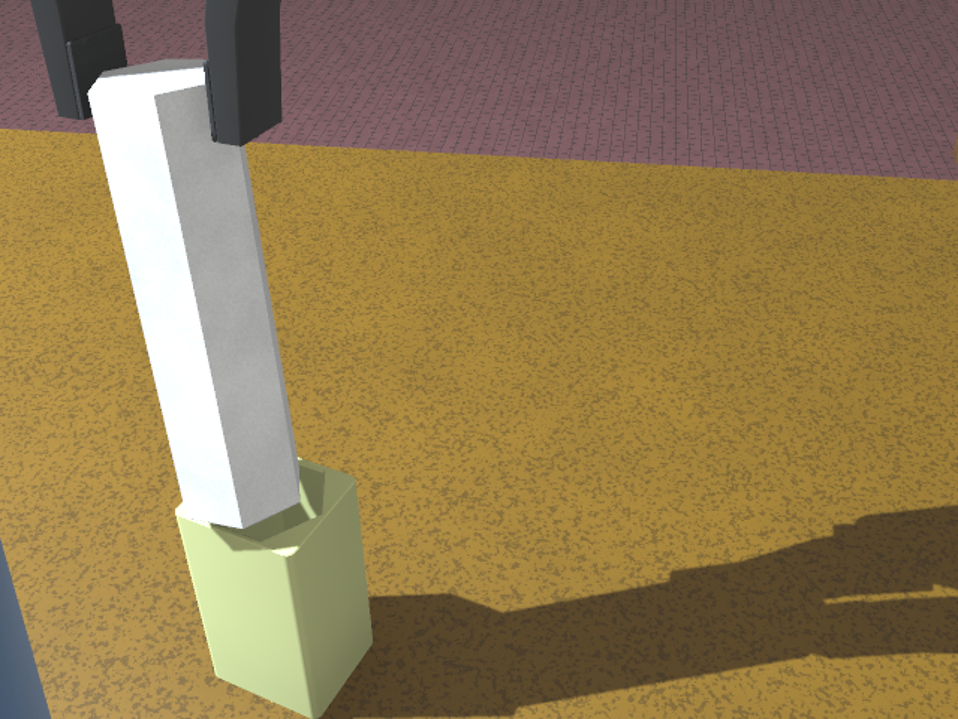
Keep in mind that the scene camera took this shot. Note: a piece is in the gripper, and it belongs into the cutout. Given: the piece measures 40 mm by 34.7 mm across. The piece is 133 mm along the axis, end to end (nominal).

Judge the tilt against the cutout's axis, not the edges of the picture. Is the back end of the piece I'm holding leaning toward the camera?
No.
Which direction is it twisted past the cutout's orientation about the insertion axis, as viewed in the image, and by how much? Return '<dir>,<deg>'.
counterclockwise,6
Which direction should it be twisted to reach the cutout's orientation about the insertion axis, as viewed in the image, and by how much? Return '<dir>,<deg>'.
clockwise,6
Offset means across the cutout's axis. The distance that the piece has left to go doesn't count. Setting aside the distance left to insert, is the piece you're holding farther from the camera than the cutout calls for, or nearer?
Nearer
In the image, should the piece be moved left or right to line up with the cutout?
Right
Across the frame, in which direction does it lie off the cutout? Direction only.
left
